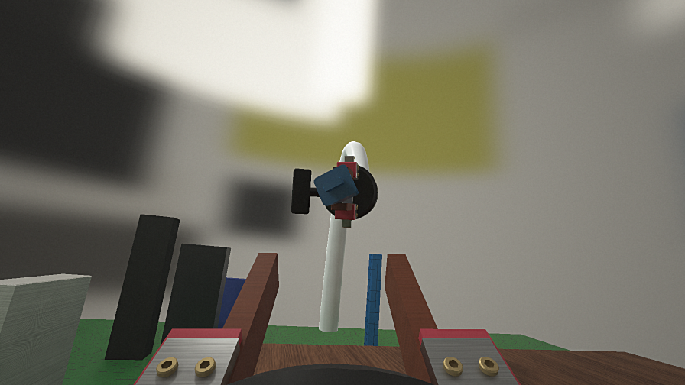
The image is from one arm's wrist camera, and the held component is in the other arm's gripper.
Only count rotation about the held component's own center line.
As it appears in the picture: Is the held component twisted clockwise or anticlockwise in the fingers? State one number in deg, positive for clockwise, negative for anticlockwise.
-27
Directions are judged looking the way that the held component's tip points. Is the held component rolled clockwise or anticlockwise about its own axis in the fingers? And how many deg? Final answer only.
27° clockwise
